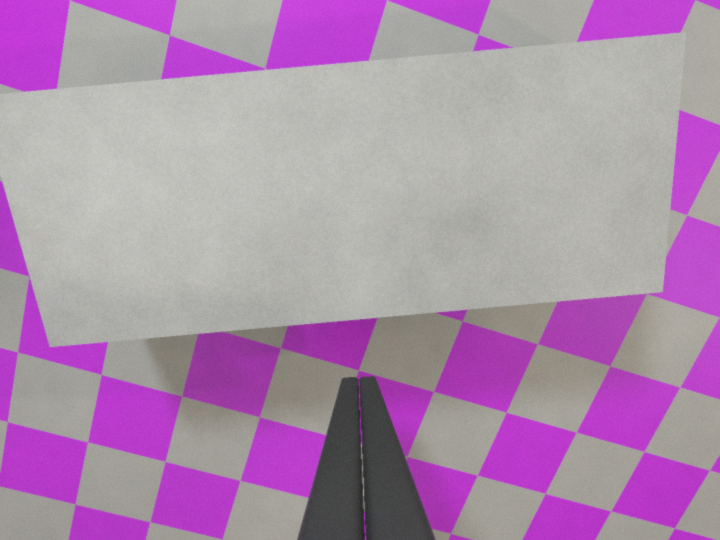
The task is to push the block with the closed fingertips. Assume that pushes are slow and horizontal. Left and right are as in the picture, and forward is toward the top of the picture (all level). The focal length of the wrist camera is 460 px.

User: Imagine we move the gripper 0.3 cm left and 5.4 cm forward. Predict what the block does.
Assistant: It slides along with almost no turn.

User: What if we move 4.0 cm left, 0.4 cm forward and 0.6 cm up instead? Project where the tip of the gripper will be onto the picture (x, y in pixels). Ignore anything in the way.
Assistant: (219, 393)

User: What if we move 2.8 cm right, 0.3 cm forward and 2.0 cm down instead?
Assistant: (439, 353)
